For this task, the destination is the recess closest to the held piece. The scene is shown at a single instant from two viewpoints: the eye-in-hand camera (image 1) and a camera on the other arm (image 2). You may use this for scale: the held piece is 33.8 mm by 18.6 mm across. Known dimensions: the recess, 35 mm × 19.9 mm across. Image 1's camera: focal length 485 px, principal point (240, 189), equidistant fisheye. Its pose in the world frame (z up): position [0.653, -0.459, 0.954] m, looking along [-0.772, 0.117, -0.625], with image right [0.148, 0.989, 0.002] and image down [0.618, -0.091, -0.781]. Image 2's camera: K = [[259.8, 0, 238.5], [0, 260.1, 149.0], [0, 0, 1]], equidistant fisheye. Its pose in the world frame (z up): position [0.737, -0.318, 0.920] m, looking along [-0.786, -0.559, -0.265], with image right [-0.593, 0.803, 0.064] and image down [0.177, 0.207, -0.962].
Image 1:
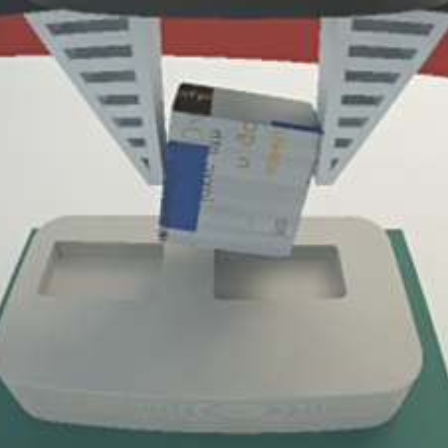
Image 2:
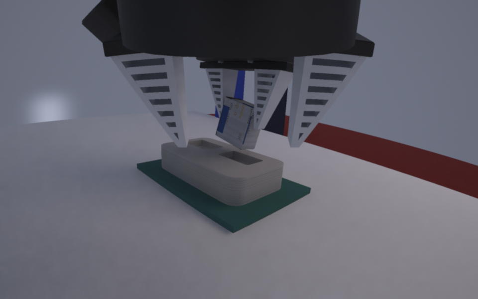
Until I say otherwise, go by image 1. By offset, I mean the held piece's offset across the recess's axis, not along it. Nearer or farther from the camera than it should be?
farther
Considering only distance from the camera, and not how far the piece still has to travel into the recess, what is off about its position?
It is too far from the camera
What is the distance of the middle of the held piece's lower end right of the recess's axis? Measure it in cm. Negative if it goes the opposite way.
-1.5
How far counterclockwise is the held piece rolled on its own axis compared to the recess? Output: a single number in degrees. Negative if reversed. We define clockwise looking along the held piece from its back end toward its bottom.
0
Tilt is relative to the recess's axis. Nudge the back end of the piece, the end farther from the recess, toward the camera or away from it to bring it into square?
Toward the camera
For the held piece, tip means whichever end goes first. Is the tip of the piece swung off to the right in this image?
No.
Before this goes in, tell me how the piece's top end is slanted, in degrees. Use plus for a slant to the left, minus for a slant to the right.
-9°
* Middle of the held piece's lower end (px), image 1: (224, 229)
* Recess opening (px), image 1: (278, 270)
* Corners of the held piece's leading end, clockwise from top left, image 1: (167, 203), (281, 219), (287, 257), (159, 241)
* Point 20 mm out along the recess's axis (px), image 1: (283, 215)
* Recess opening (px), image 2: (240, 157)
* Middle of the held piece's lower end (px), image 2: (234, 142)
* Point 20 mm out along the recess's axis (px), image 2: (241, 133)
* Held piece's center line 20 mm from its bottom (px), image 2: (240, 120)
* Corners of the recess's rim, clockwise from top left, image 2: (217, 154), (234, 150), (264, 160), (247, 165)
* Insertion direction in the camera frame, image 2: [-0.06, 0.96, 0.26]
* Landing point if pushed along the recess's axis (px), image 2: (233, 151)
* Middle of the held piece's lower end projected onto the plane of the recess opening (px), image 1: (225, 253)
